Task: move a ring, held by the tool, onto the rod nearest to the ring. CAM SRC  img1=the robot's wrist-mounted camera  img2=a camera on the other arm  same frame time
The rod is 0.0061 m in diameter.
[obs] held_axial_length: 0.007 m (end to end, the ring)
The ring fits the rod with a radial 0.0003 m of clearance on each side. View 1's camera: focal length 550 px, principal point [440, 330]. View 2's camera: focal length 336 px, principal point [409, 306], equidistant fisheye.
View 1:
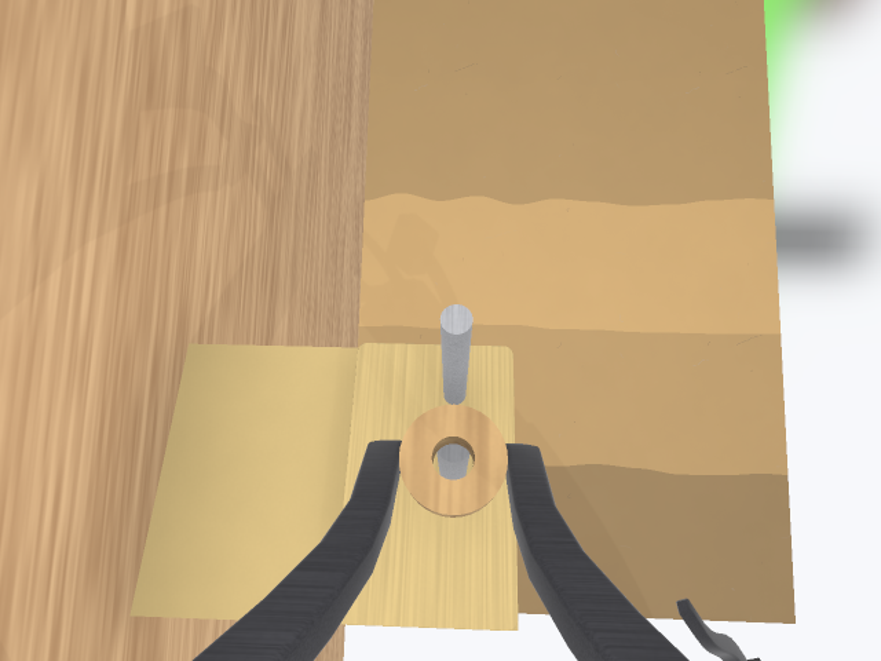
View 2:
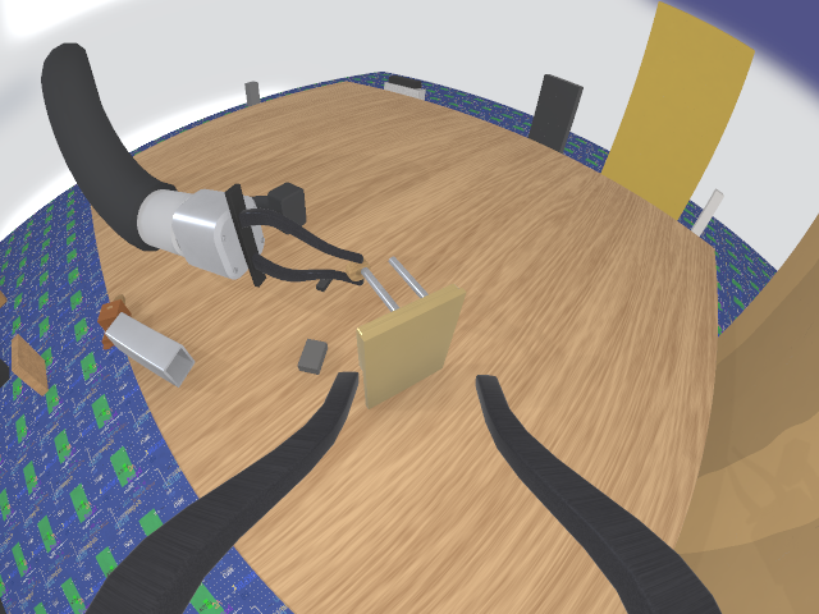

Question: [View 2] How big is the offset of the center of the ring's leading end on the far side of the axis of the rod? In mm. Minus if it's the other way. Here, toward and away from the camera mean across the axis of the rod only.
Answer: -1.4
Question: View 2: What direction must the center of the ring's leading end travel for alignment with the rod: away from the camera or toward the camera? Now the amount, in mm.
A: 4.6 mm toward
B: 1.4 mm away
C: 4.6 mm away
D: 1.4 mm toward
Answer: B
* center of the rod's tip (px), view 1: [453, 444]
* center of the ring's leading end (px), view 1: [453, 464]
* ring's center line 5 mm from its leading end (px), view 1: [453, 459]
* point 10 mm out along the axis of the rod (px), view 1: [453, 432]
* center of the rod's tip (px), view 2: [364, 270]
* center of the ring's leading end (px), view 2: [360, 272]
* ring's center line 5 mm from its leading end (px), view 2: [356, 267]
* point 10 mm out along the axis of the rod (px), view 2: [357, 262]
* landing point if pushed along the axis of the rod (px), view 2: [360, 272]
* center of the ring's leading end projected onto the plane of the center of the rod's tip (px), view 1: [453, 464]
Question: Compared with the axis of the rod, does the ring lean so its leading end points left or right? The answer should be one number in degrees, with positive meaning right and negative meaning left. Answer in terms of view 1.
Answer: 0
